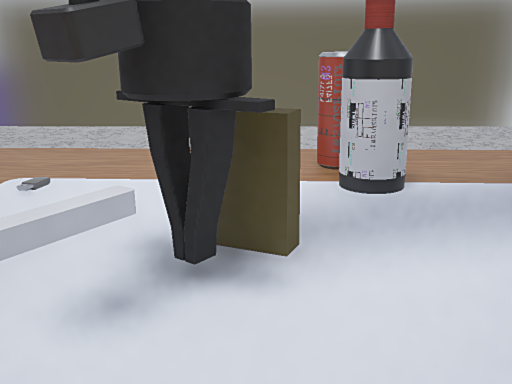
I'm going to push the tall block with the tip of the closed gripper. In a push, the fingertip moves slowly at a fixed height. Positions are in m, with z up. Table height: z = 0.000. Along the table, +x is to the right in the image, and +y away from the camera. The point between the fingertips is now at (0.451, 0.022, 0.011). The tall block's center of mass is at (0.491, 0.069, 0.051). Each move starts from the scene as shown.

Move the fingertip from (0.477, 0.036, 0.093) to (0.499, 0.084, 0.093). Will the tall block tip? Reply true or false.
true

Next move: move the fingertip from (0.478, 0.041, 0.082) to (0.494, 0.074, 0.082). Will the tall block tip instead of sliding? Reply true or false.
true
